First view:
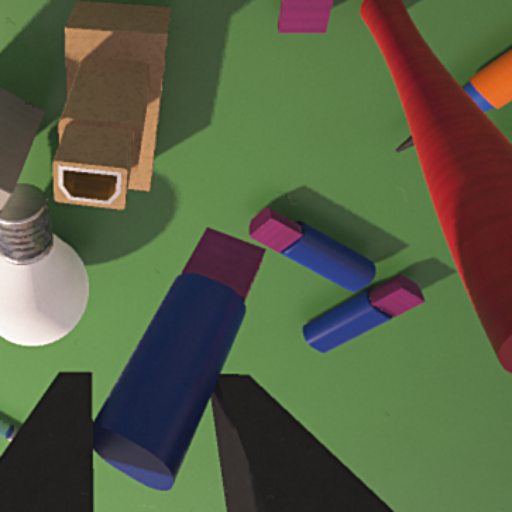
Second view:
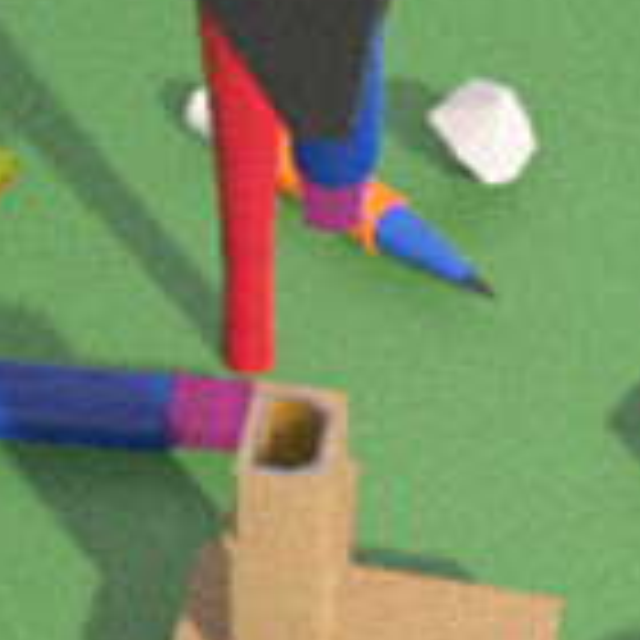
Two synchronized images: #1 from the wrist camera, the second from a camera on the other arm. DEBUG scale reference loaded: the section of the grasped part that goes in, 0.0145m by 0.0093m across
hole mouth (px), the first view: [89, 185]
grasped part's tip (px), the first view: [232, 250]
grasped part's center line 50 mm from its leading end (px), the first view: [147, 422]
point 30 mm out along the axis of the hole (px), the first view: [69, 268]
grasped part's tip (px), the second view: [339, 193]
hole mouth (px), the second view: [292, 434]
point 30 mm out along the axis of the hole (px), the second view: [295, 302]
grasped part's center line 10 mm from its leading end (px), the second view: [337, 163]
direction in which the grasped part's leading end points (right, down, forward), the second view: [0.06, 0.29, 0.95]
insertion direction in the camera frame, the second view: [-0.01, 0.60, 0.80]
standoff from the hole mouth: 16.9 mm
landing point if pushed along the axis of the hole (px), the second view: [335, 267]
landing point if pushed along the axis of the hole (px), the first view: [230, 203]
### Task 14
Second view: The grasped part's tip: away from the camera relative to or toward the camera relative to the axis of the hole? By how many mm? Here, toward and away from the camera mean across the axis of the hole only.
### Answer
away, 38.0 mm
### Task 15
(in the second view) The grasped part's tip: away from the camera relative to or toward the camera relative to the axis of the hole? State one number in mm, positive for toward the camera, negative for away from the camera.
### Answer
-38.0
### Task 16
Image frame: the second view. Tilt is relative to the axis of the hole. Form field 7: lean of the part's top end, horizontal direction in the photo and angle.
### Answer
Left, 3°
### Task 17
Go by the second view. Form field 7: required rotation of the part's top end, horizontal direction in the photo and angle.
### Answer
Right, 3°
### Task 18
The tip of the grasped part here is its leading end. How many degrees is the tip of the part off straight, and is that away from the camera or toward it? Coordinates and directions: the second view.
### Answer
20°, away from the camera
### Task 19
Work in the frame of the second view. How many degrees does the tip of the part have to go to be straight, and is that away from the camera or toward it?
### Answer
20°, toward the camera
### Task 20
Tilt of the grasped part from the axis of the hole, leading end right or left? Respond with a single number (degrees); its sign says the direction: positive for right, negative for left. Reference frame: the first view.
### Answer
20
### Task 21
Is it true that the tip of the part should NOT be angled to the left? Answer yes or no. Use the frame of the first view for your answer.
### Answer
no
